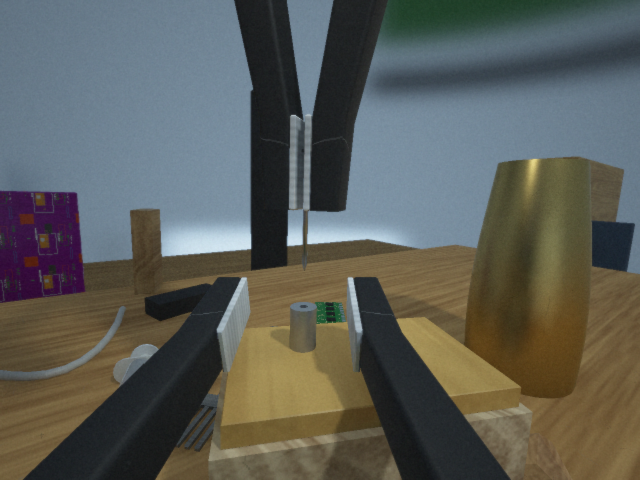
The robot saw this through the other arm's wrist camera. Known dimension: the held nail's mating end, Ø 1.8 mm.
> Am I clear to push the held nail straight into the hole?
Yes. It's lined up and straight, so slide it straight in.
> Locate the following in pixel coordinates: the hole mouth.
(303, 306)
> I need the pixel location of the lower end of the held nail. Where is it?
(304, 271)
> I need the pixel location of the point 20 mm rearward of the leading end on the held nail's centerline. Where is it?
(305, 215)
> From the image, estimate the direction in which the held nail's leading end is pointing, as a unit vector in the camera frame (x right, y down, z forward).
[-0.03, 0.99, 0.14]
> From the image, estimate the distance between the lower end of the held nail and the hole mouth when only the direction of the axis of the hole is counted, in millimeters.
13.3 mm
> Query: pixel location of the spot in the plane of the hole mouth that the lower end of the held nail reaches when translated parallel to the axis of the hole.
(303, 306)
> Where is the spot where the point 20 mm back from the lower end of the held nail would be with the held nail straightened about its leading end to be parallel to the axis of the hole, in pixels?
(305, 215)
